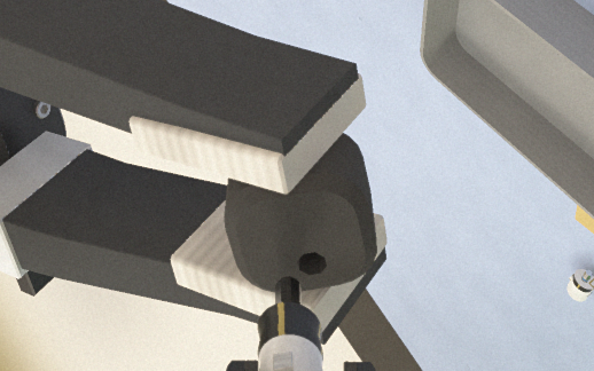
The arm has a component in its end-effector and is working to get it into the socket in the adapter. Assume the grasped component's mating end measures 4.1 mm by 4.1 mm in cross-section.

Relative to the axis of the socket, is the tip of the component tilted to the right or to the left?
Left

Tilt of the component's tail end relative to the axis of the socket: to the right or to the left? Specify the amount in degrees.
2° right

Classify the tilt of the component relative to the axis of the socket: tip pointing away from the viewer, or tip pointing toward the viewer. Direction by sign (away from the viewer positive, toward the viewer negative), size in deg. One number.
-6

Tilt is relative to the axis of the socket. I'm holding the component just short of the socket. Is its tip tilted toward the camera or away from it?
Toward the camera.

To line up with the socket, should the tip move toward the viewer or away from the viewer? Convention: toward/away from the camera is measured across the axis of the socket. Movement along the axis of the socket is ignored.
Toward

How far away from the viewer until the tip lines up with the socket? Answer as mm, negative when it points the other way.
-2.5

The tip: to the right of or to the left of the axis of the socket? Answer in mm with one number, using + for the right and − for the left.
-4.1

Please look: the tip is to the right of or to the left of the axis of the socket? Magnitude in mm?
4.1 mm left

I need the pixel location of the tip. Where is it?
[287, 283]

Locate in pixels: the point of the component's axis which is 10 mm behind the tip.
[289, 331]

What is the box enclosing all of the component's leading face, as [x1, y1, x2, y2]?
[277, 276, 297, 290]

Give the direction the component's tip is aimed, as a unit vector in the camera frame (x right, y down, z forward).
[-0.03, -0.54, 0.84]

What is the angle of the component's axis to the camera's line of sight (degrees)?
48

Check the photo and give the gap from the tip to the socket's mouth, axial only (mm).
2.0

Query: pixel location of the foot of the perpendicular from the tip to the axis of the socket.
[312, 271]

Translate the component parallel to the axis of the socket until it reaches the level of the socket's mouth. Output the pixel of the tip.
[287, 275]
